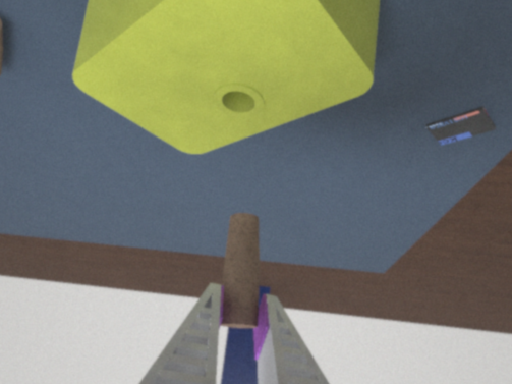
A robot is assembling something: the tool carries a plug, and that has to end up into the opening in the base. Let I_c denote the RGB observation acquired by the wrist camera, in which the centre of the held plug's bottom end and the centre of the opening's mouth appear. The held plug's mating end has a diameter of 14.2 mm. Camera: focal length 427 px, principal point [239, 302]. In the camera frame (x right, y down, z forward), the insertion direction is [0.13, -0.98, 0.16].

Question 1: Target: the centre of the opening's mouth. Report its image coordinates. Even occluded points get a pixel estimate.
[238, 102]
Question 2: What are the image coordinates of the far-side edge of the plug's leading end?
[243, 222]
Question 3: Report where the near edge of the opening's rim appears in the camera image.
[239, 91]
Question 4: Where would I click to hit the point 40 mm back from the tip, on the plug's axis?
[238, 318]
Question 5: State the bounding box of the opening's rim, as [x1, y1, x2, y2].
[222, 91, 255, 112]
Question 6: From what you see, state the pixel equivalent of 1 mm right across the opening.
2.2
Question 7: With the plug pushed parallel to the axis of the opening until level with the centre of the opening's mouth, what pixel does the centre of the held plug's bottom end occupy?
[261, 87]
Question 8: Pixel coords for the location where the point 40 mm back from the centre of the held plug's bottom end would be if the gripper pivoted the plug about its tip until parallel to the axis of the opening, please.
[231, 317]
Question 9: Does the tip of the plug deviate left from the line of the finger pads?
yes
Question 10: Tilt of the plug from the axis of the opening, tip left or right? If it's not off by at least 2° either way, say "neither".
left
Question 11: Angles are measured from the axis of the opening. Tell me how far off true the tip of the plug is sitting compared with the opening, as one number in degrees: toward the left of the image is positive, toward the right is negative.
4°
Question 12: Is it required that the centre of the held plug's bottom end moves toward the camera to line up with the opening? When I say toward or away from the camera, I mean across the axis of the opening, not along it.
no
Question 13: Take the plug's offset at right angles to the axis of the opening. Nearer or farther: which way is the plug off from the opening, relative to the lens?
Nearer
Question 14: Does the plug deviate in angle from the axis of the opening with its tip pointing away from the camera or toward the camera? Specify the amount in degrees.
toward, 1°
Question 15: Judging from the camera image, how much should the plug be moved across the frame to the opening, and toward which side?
9.2 mm toward the left
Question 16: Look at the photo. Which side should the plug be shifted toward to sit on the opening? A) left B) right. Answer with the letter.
A
